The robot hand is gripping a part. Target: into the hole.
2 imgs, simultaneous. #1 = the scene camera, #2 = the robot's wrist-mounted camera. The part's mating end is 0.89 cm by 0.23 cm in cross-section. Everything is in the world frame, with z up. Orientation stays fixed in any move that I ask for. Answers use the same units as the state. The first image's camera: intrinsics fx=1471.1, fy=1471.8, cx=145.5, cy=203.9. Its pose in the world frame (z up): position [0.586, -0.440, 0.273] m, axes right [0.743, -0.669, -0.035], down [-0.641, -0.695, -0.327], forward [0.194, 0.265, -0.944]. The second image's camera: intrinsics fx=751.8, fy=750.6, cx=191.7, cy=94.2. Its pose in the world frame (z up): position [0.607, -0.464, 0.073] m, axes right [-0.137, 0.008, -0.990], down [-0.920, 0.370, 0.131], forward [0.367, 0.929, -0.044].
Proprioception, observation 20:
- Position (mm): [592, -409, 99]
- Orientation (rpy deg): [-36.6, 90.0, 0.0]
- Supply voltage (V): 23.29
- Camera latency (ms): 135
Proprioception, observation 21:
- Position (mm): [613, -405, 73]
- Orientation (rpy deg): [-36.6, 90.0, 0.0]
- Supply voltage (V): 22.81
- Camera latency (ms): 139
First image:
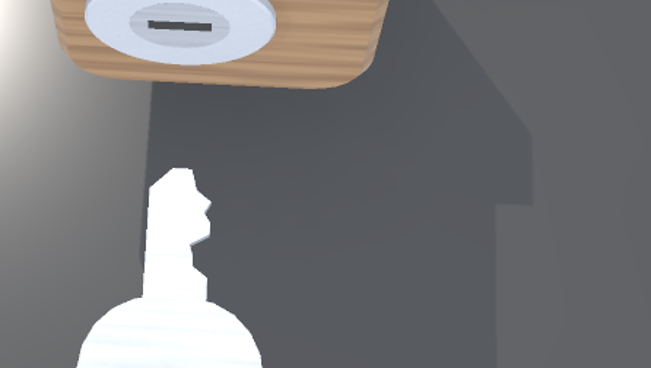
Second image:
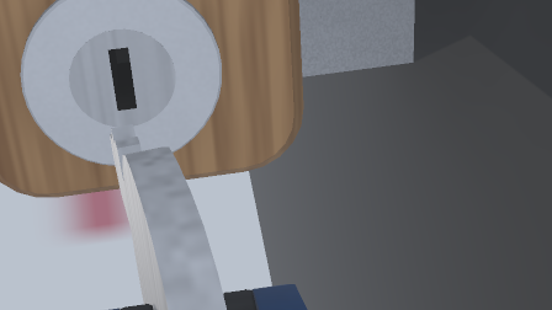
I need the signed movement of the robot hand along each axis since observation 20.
[21, 4, -26]

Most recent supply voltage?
22.81 V

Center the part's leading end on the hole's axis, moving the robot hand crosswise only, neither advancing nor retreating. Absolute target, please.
[612, -404, 73]

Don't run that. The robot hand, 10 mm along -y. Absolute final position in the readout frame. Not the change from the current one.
[613, -415, 73]
